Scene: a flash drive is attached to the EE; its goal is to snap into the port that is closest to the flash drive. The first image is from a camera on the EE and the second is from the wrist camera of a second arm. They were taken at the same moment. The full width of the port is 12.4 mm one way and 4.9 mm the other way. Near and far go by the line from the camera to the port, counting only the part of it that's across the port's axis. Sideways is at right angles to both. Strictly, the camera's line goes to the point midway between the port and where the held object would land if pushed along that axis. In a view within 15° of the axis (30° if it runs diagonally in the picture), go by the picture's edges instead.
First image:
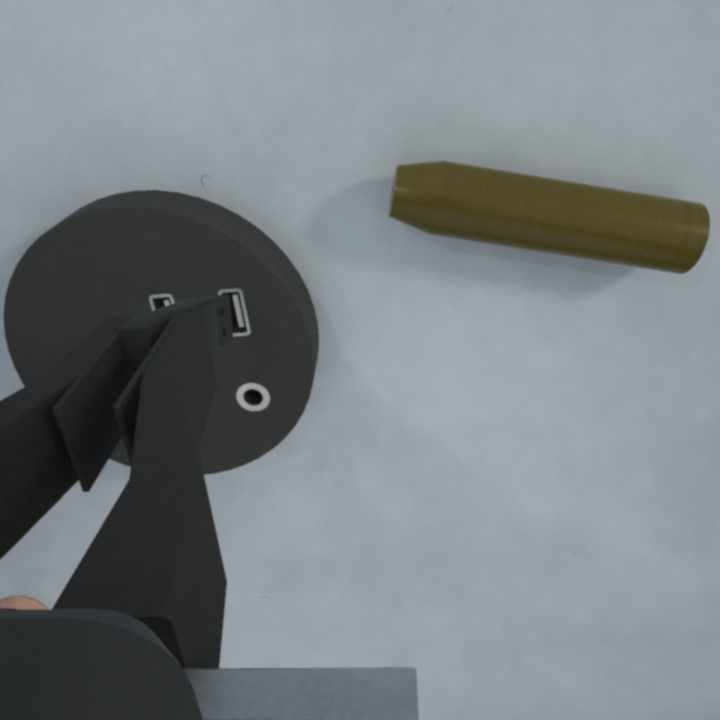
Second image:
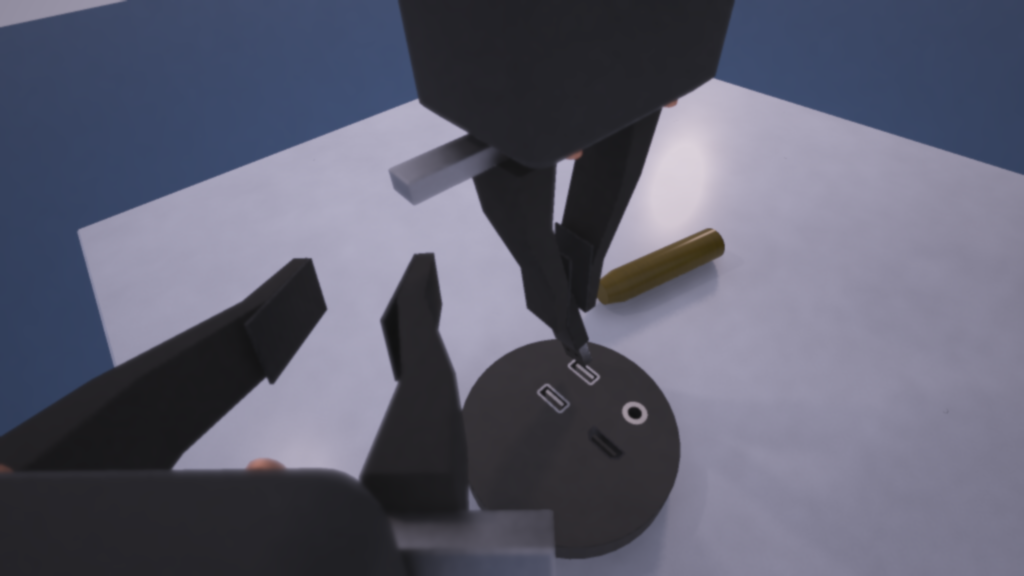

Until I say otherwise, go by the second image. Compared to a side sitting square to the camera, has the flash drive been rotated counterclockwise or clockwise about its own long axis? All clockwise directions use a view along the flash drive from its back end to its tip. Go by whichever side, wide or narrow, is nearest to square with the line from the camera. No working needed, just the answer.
counterclockwise
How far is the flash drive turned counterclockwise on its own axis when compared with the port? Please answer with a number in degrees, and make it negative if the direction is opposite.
-2
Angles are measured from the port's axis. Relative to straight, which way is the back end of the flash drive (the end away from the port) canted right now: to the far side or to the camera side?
Far side
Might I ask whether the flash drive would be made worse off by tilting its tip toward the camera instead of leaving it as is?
Yes
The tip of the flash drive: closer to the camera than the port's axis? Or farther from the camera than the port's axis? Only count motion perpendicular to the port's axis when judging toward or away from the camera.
farther
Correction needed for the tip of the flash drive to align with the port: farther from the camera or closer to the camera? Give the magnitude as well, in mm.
closer, 1.2 mm
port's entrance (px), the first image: [234, 312]
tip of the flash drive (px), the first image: [223, 317]
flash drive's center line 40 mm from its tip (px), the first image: [143, 355]
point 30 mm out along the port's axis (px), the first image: [207, 370]
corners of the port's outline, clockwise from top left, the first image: [221, 292], [238, 291], [247, 332], [230, 333]
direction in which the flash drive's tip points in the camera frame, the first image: [0.19, -0.25, 0.95]
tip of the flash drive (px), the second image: [579, 357]
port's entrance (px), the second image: [583, 371]
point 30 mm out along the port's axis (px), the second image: [588, 329]
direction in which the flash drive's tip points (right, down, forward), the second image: [0.33, 0.73, 0.60]
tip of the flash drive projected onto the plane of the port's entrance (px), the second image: [578, 368]
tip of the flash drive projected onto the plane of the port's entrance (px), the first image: [230, 303]
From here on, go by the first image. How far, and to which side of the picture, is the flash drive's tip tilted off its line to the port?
15° to the right
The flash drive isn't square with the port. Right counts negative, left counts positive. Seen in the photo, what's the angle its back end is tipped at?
15°
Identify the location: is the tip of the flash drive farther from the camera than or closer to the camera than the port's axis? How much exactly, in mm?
closer, 1.9 mm
